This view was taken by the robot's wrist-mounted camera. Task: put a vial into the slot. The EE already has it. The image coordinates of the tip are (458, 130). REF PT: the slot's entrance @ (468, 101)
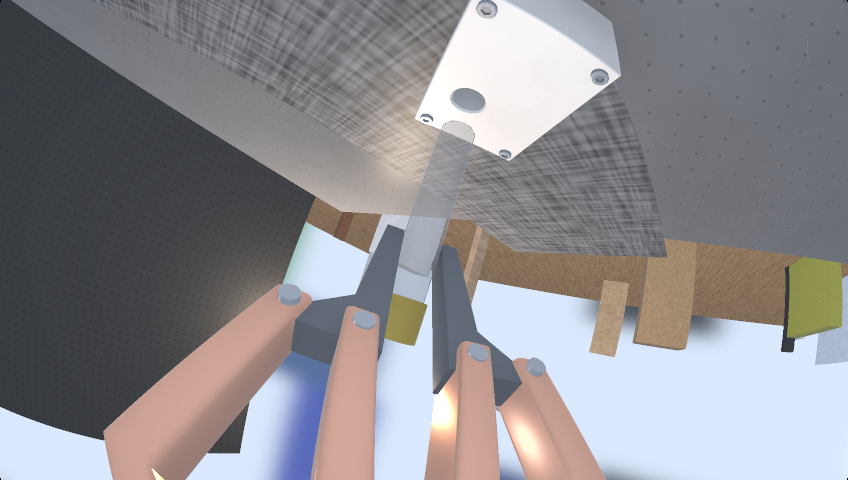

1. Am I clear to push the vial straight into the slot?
Yes. It's lined up and straight, so guide it straight in.

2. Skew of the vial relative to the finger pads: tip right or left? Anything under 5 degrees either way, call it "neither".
neither

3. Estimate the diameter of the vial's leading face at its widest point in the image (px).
31

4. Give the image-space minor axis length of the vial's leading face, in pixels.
17

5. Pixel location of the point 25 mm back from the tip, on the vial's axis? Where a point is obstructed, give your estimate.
(441, 183)

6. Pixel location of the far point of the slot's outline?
(465, 111)

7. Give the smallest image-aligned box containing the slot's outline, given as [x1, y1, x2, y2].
[451, 89, 485, 112]

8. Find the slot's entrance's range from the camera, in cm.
13.3 cm

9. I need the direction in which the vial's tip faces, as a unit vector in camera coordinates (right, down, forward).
[0.30, -0.92, 0.24]

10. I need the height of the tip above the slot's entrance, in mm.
17

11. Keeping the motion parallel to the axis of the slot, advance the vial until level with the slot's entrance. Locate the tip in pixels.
(468, 101)
